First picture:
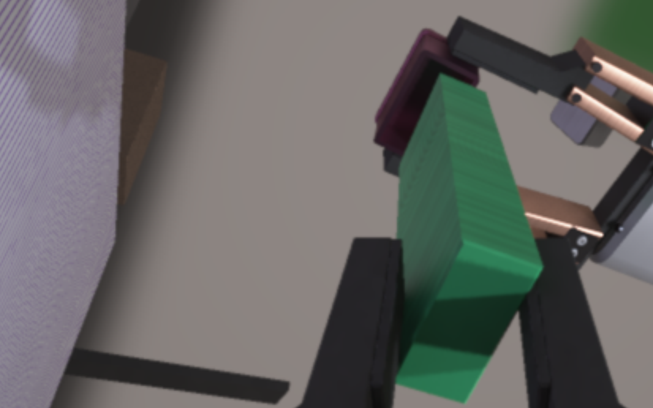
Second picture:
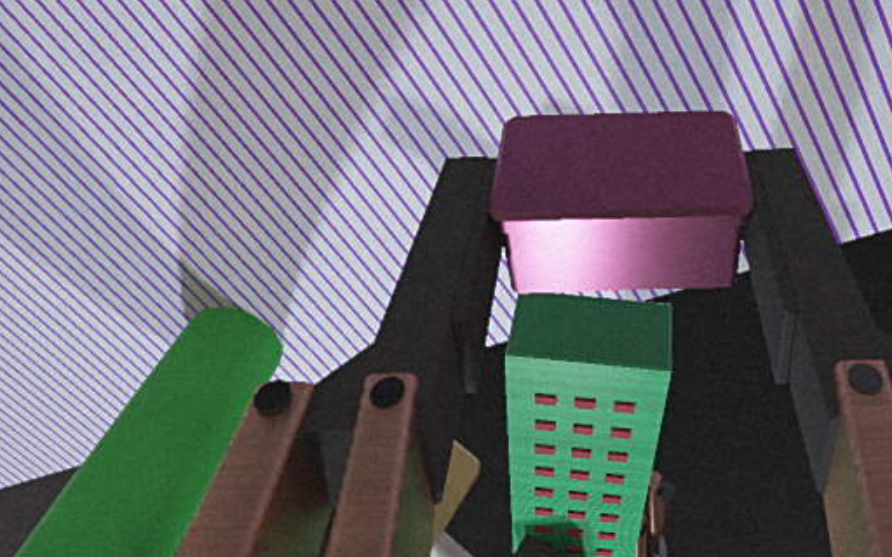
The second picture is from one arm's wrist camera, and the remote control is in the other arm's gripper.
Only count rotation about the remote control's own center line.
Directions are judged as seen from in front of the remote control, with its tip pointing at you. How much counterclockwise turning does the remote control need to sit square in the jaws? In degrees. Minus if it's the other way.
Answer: -24
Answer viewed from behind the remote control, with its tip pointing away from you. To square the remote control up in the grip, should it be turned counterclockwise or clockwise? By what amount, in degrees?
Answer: counterclockwise, 24°
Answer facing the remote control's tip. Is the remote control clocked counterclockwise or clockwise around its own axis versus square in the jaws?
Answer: counterclockwise
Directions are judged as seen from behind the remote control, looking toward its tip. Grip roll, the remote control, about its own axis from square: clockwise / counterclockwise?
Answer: clockwise
